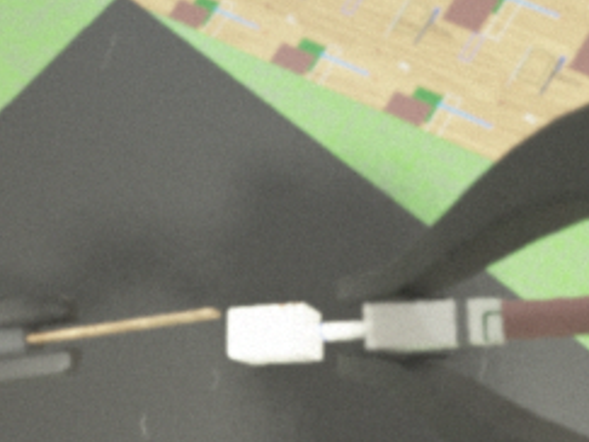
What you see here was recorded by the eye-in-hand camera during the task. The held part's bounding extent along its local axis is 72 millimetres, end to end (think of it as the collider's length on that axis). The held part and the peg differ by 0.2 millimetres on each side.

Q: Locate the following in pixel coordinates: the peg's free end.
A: (215, 313)
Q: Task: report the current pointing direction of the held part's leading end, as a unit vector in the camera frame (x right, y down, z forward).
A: [-0.95, 0.06, 0.31]
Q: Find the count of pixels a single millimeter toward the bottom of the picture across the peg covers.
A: 5.1
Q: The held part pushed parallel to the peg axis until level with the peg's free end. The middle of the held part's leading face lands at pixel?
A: (224, 339)
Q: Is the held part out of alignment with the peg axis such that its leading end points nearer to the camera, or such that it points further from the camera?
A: Further
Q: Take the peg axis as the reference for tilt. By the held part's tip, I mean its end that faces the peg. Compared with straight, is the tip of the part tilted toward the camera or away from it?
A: The tip is tilted 5.7° away from the camera.
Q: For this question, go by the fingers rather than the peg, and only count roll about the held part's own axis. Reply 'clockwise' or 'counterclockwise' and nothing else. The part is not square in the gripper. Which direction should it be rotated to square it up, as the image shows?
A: counterclockwise
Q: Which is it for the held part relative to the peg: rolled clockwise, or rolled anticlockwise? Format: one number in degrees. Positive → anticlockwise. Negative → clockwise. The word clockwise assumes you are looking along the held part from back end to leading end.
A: -1.6
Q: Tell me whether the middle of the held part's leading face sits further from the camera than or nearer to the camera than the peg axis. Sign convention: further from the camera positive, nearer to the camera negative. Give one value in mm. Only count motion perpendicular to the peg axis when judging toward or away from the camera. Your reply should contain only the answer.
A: 4.5
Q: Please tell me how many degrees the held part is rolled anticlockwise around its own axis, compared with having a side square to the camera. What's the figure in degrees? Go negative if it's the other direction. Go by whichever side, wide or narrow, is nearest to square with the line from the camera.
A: -8.2
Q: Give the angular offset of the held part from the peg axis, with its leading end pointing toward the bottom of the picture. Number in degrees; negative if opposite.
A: -4.1
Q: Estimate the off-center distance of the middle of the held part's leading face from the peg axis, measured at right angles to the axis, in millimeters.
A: 7.1 mm
